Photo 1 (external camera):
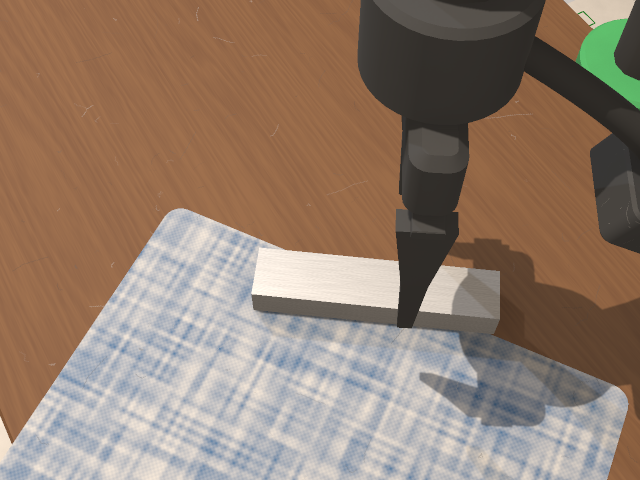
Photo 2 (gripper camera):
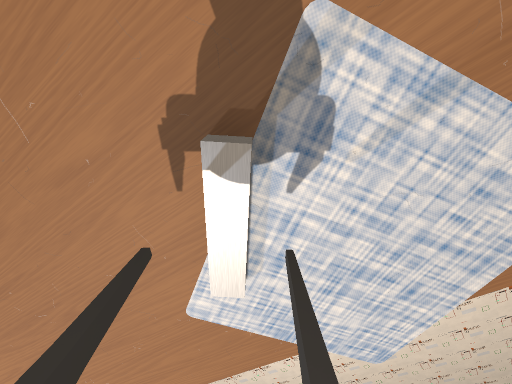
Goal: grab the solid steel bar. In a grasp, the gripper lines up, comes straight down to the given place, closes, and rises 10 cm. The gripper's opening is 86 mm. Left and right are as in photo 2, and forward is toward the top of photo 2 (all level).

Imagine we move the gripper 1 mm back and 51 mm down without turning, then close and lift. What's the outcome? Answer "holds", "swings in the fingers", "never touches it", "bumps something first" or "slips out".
holds
